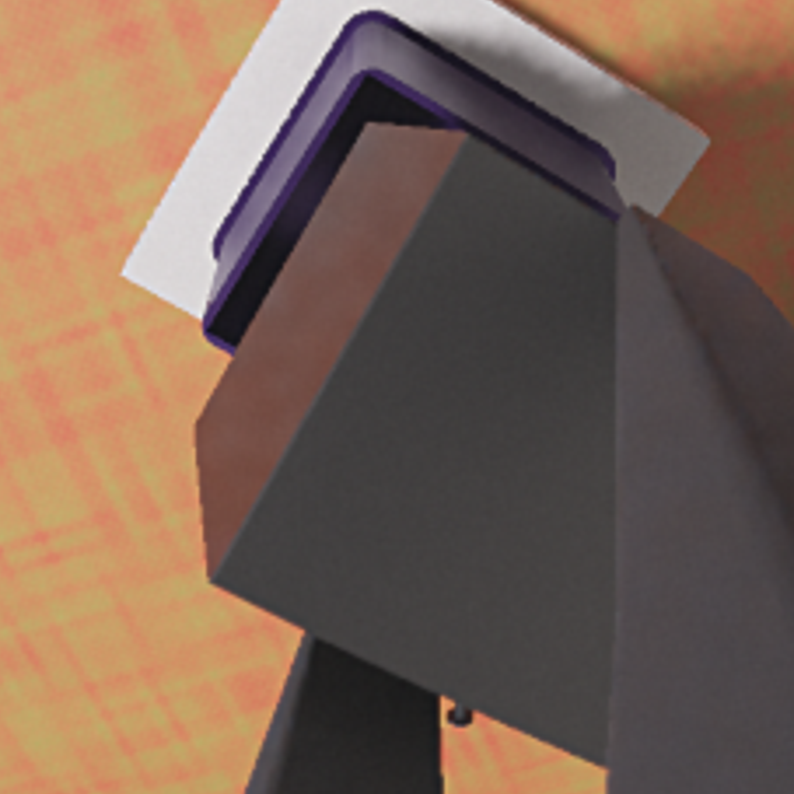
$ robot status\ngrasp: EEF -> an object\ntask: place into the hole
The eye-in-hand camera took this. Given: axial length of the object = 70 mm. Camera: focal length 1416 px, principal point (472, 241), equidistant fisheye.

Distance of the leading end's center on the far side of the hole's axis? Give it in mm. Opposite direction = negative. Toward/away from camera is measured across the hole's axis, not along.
1.3

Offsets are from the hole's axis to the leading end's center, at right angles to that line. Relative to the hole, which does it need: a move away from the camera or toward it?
toward

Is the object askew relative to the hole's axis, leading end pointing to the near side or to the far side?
Far side

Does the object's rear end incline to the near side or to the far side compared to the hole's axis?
Near side

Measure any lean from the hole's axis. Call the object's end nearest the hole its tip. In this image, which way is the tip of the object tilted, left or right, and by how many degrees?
Left, 9 degrees

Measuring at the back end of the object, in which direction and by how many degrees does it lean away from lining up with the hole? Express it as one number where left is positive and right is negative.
-9°

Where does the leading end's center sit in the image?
(427, 358)

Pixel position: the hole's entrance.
(418, 284)

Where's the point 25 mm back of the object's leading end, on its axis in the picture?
(462, 392)

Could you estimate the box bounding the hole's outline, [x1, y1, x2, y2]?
[205, 72, 635, 472]

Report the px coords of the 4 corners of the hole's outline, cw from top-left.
(367, 72), (635, 235), (465, 472), (205, 331)

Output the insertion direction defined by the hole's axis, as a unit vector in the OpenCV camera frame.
[-0.07, -0.35, 0.93]

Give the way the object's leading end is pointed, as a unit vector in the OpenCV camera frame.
[-0.21, -0.10, 0.97]

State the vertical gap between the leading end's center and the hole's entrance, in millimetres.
26.1

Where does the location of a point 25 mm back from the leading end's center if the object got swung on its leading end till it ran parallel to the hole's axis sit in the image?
(435, 439)

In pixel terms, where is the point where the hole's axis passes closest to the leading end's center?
(424, 350)
